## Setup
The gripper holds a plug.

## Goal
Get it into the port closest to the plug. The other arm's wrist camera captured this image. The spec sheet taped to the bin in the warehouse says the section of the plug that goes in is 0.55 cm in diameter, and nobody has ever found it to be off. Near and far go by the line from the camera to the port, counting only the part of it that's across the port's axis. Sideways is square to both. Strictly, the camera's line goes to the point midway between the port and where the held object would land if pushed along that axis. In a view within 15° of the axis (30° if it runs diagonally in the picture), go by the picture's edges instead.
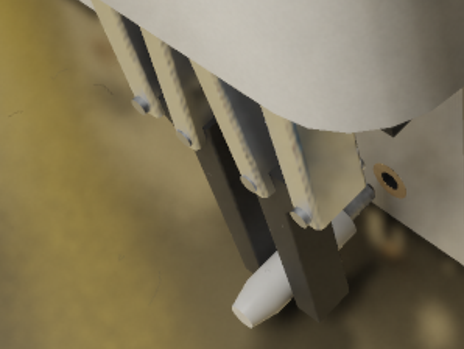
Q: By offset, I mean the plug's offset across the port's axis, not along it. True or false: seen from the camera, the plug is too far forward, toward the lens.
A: False
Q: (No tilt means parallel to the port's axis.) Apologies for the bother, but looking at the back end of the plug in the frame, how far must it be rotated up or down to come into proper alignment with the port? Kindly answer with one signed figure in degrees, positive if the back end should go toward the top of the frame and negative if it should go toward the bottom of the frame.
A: +2°
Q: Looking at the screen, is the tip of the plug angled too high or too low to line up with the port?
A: Too high
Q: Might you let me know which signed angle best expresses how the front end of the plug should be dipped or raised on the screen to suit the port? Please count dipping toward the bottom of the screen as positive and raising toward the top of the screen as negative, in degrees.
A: +2°
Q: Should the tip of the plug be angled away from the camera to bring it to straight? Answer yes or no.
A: yes
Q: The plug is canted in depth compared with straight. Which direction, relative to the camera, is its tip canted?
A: Toward the camera
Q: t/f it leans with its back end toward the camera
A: false
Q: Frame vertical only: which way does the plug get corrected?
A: Toward the bottom
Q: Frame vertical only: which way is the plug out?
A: Toward the top
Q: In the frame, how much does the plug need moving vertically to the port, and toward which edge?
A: 2.2 mm, toward the bottom edge
